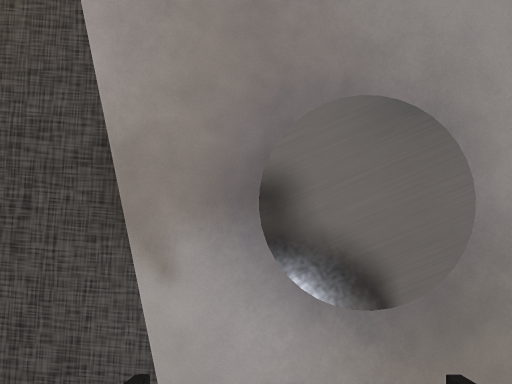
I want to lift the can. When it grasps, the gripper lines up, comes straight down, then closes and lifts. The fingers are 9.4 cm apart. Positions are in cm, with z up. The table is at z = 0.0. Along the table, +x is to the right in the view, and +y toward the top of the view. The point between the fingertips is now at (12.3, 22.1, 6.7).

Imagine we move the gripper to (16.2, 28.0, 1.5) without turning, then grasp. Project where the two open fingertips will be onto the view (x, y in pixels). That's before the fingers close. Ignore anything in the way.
(269, 196) and (483, 195)

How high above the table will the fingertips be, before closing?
1.5 cm

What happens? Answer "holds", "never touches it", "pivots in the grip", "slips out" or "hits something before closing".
hits something before closing

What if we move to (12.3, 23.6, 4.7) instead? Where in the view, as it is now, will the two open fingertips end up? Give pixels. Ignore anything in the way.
(165, 316) and (421, 315)

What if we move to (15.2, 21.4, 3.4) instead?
(244, 363) and (483, 363)

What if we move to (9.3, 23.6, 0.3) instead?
(123, 288) and (321, 287)
